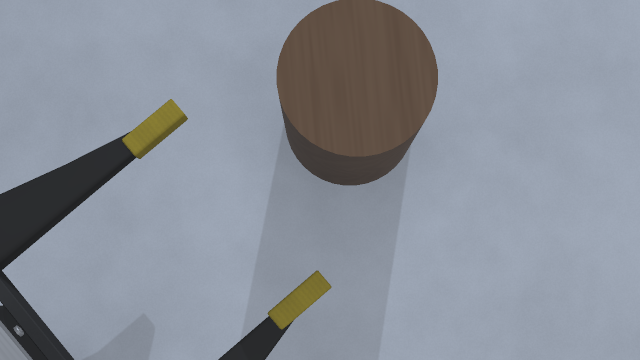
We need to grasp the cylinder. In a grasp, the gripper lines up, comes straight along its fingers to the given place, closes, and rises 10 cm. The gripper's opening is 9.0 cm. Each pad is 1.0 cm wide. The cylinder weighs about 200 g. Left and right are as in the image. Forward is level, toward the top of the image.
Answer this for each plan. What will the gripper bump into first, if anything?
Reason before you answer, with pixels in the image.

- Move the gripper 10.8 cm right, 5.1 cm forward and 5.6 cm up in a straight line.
Path of the gripper's tip: (251, 192) to (515, 50)
Height above the table: 5.2 cm to 10.7 cm
After 5.7 cm, a finger hits the cylinder at (287, 53).
Answer: The cylinder
